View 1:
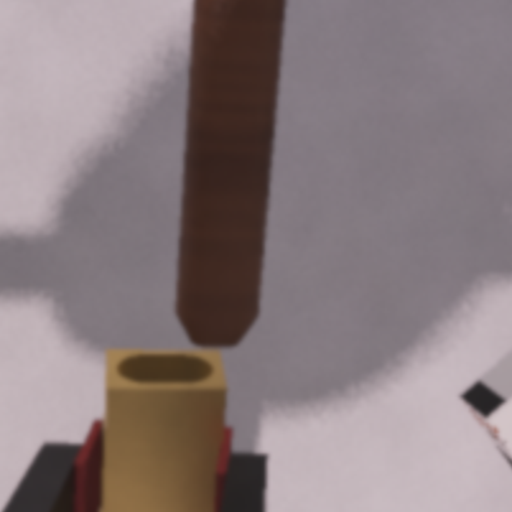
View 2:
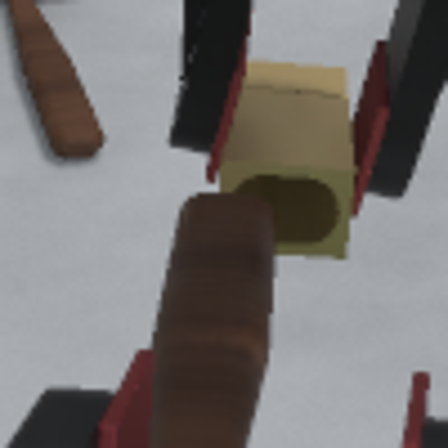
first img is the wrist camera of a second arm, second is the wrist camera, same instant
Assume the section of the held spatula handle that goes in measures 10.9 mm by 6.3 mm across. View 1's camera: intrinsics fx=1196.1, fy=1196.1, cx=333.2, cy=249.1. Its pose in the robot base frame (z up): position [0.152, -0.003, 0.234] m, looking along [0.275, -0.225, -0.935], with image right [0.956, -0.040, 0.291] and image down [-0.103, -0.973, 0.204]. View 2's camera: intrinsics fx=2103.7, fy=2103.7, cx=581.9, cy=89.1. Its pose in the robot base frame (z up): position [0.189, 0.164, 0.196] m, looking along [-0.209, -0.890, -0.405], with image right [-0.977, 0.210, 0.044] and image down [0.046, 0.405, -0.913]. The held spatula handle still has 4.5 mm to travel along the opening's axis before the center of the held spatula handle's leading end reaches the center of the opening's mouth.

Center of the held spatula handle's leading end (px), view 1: (215, 341)
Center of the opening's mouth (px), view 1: (165, 368)
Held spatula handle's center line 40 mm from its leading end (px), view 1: (237, 33)
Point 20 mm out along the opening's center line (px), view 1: (172, 225)
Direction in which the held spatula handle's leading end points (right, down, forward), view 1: [-0.10, 0.93, 0.35]
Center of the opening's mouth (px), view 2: (284, 210)
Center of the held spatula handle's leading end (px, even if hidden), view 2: (229, 210)
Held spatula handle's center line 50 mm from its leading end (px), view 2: (206, 378)
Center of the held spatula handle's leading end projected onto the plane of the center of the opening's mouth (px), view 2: (230, 198)
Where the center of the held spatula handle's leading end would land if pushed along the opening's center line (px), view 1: (212, 371)

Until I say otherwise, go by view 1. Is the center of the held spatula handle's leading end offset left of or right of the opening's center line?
Right

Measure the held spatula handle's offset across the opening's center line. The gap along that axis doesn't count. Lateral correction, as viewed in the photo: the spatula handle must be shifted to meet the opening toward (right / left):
Left
